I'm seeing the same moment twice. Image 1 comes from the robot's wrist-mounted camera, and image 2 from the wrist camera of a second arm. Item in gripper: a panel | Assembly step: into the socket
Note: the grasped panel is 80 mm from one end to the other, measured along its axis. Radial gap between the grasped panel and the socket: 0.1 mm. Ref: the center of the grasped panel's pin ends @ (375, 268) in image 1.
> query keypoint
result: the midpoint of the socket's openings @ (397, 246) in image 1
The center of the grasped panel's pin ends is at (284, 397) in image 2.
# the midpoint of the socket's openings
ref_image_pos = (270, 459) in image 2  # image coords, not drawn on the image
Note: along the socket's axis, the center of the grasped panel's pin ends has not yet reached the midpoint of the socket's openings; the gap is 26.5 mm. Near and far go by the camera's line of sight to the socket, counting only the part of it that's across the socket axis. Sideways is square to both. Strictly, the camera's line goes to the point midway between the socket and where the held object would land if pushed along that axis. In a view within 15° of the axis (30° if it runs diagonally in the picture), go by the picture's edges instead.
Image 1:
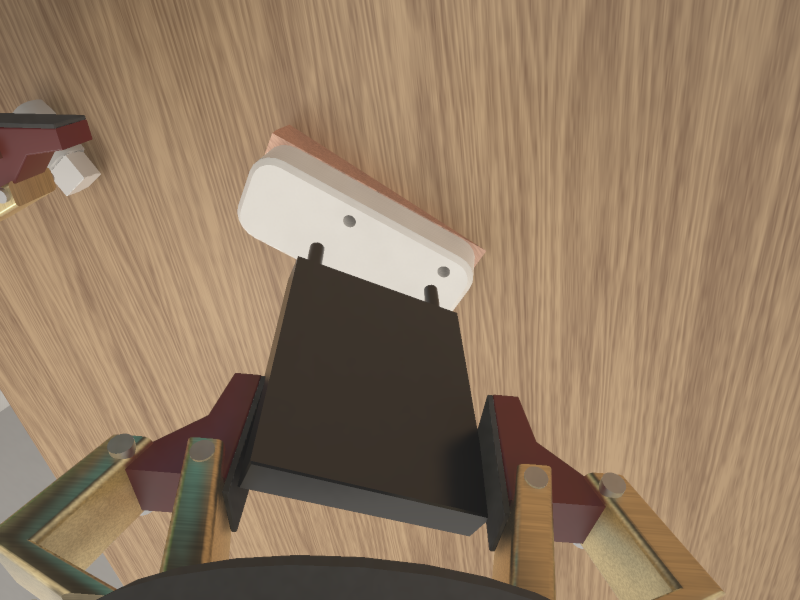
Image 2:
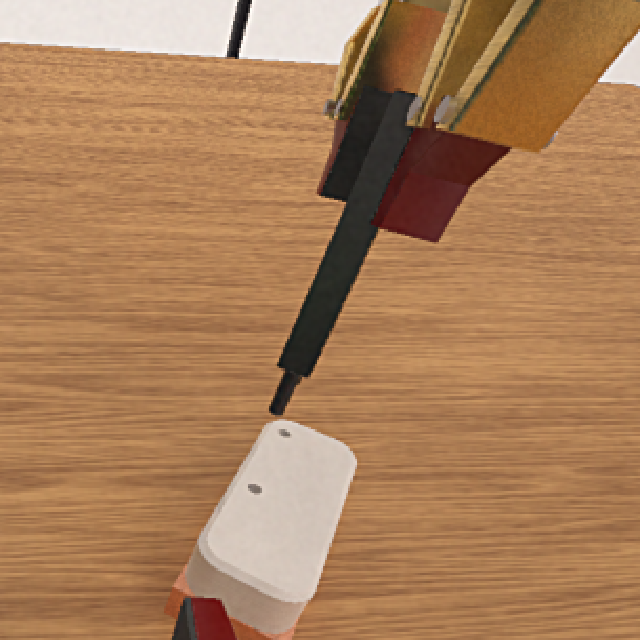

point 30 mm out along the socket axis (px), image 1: (381, 290)
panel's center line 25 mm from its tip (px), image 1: (374, 320)
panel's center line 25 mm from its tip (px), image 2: (318, 320)
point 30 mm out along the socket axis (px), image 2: (304, 386)
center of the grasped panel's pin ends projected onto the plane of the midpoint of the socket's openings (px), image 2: (255, 461)
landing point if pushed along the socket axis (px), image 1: (390, 232)

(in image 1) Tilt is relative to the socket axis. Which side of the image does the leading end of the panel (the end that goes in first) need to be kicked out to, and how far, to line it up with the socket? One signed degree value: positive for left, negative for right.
-12°

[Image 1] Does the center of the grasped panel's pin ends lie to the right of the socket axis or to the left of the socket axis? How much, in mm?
4.2 mm left

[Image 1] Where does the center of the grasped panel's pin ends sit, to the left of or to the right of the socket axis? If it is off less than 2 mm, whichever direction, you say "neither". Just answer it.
left

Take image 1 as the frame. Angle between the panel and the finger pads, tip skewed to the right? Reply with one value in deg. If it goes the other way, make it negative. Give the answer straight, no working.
-3

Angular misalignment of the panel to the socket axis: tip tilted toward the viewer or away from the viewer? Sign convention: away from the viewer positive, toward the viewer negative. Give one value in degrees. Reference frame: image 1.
-1

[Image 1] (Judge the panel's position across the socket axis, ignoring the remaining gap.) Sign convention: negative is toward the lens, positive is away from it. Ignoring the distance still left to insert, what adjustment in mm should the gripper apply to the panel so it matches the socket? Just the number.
4.8

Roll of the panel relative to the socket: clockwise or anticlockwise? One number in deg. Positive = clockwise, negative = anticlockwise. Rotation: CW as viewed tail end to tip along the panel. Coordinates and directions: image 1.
-1

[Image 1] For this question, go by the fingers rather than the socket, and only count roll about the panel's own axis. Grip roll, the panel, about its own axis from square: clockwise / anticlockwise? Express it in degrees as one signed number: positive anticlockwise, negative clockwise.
-20
